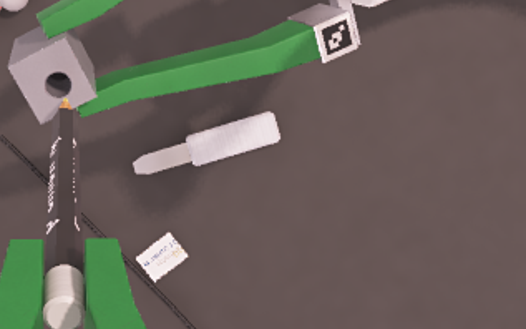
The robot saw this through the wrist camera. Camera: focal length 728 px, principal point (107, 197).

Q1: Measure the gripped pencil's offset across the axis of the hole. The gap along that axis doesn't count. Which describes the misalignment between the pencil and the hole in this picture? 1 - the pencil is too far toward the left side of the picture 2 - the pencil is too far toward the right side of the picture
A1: 2

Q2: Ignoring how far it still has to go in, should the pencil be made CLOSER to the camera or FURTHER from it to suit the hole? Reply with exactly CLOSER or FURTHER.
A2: CLOSER

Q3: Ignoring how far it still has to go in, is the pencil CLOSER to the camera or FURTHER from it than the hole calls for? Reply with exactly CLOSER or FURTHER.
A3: FURTHER

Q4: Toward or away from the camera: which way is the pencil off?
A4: Away from the camera
